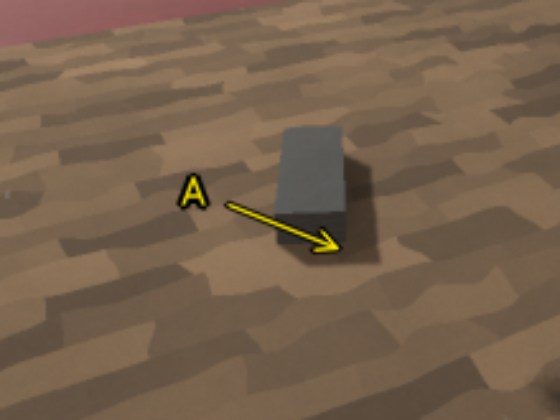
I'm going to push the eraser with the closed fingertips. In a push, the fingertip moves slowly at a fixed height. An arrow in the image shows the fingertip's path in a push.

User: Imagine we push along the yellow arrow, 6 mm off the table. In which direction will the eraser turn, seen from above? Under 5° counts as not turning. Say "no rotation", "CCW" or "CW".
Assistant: CCW

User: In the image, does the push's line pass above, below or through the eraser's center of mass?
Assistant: Below it

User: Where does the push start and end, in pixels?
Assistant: From (228, 204) to (337, 248)
